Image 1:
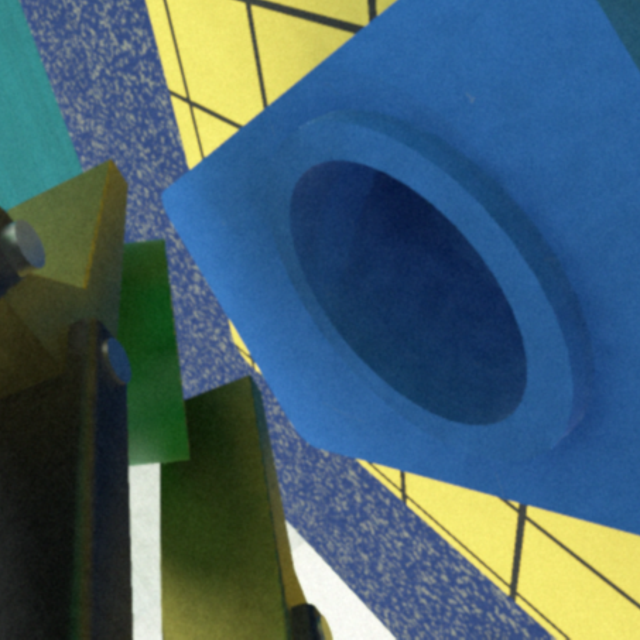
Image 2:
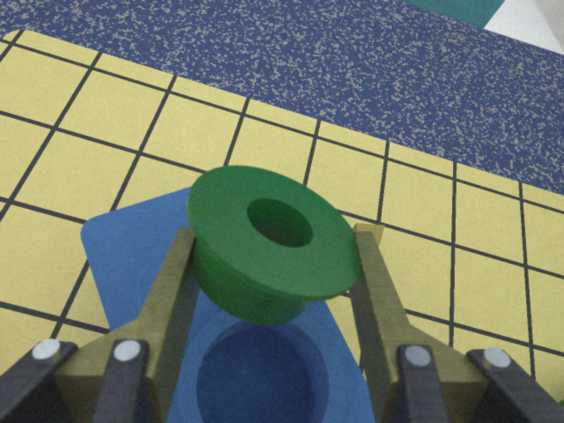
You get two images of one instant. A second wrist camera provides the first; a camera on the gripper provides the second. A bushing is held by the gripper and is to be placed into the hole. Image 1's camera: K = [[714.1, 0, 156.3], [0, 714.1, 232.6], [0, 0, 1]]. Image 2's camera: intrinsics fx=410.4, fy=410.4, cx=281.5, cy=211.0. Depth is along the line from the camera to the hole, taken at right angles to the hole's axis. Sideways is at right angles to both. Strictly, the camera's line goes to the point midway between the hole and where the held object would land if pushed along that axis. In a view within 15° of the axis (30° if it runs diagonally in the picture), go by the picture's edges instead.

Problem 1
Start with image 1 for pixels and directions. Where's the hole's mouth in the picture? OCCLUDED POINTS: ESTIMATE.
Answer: (390, 295)

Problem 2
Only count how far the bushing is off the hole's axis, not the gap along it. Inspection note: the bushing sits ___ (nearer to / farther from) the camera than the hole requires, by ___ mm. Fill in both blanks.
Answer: Farther from, 27.6 mm

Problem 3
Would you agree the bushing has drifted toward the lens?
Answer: No

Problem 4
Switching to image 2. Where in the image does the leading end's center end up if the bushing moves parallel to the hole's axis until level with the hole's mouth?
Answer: (244, 291)

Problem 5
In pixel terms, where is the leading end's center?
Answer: (253, 271)

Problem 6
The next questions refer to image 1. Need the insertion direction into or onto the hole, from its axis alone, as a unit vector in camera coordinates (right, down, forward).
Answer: [0.82, -0.49, 0.30]

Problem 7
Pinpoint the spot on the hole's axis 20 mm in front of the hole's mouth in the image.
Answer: (279, 373)

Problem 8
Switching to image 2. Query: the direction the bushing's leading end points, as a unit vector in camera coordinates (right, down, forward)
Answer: [-0.40, 0.74, 0.53]

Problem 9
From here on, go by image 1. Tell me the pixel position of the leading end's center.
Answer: (177, 346)

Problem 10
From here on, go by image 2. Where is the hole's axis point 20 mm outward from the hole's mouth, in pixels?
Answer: (276, 379)

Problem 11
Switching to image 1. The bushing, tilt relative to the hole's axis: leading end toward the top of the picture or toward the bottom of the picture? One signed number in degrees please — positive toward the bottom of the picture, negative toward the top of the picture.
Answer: +27.2

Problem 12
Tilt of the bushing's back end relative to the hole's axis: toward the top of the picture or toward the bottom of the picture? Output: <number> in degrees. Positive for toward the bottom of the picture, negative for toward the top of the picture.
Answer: -27.2

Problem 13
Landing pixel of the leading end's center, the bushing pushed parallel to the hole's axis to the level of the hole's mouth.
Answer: (279, 278)

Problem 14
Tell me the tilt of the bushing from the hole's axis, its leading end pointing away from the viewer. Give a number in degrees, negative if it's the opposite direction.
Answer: -13.2

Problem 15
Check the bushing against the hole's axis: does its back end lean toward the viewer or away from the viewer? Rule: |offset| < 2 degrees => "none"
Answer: away

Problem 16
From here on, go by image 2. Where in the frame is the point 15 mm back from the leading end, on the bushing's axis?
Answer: (273, 234)

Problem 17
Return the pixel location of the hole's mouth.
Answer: (264, 383)

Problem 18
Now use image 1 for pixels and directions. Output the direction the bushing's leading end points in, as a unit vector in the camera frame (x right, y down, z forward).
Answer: [0.99, -0.12, -0.02]

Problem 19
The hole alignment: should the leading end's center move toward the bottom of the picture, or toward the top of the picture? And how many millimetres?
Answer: down, 11.5 mm

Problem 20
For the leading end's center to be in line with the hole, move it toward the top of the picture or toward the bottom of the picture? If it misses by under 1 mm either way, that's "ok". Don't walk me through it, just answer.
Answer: down
